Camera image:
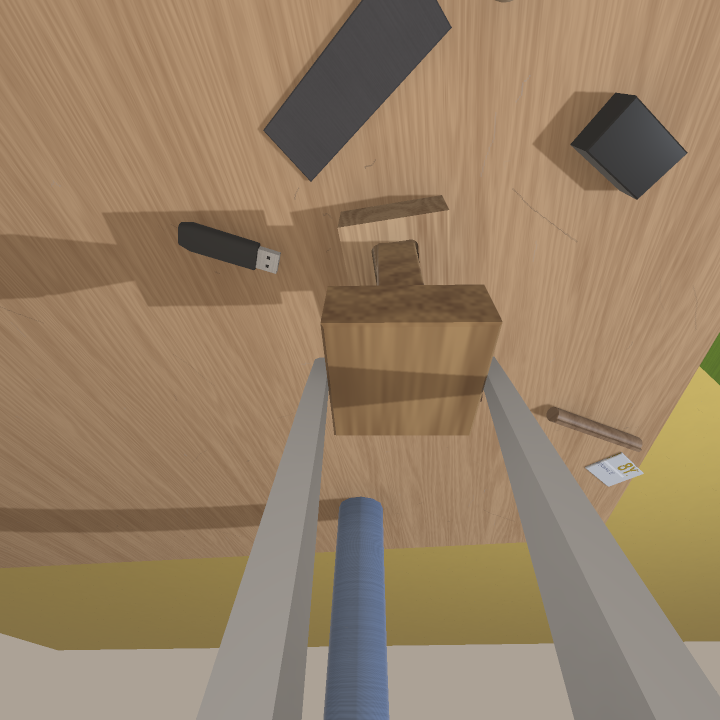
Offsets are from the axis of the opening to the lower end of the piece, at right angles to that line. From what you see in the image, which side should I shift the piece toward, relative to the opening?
The right
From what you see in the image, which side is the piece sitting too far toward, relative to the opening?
The left
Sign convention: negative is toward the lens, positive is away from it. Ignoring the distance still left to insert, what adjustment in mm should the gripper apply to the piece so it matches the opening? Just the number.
3
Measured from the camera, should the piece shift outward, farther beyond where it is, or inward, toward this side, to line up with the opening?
Outward
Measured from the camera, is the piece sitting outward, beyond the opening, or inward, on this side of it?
Inward
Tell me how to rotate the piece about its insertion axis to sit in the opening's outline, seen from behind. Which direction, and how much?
Counterclockwise, 8 degrees
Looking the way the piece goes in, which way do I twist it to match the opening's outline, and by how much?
Counterclockwise, 8°
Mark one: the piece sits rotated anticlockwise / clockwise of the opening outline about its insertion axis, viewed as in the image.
clockwise
